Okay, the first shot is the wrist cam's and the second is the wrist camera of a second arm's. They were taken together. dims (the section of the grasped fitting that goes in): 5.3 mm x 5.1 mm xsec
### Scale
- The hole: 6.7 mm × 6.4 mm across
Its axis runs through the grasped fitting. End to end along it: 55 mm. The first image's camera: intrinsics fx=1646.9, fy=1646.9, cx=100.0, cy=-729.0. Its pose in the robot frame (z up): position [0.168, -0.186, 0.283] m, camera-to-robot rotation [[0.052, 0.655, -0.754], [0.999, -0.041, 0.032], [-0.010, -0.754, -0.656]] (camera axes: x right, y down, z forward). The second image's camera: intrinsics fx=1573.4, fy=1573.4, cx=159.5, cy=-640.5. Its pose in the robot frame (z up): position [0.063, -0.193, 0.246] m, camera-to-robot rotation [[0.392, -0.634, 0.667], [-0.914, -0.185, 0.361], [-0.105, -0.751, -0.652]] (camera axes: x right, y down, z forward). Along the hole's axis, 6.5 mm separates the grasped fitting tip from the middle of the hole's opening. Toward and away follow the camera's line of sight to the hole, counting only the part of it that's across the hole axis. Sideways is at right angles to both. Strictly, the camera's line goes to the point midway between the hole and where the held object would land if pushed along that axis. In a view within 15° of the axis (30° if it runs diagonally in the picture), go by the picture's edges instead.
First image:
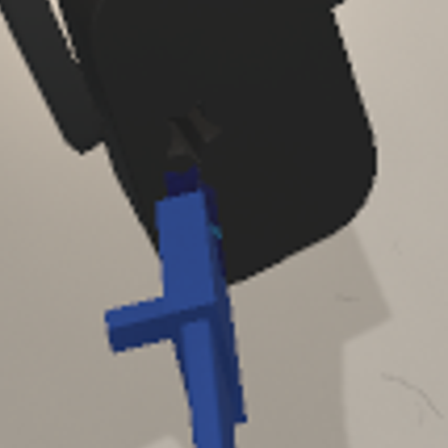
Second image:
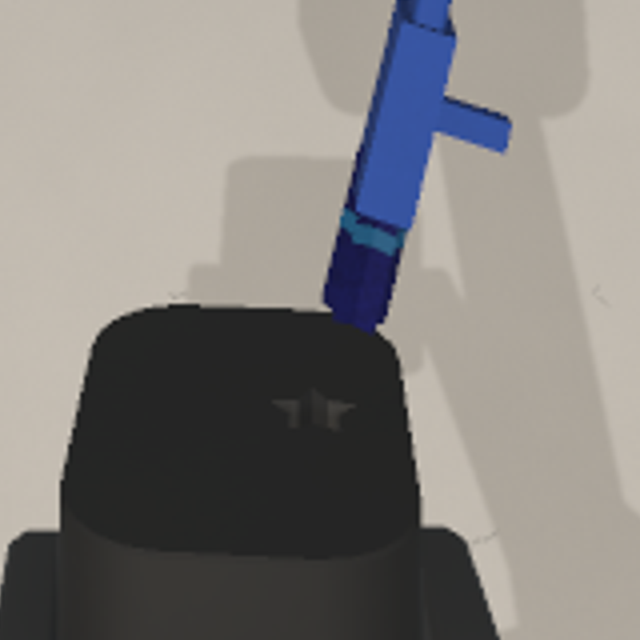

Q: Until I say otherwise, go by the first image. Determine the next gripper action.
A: Tilt the grasped fitting's tail end 16° right, pivoting on its tip. Roll it 3° counterclockwise, as seen from its tail end. Shift the grasped fitting 3 mm right. Then slide it straight in.
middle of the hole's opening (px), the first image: [192, 133]
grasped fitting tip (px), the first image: [186, 187]
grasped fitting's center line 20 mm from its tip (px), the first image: [202, 336]
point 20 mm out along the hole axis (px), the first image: [257, 233]
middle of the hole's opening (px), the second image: [313, 410]
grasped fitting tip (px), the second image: [352, 317]
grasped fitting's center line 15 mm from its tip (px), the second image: [399, 124]
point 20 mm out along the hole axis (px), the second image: [312, 143]
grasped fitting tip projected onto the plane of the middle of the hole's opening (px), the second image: [352, 405]
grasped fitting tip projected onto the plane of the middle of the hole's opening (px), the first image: [167, 156]
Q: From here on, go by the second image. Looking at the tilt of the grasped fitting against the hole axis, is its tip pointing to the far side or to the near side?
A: near side
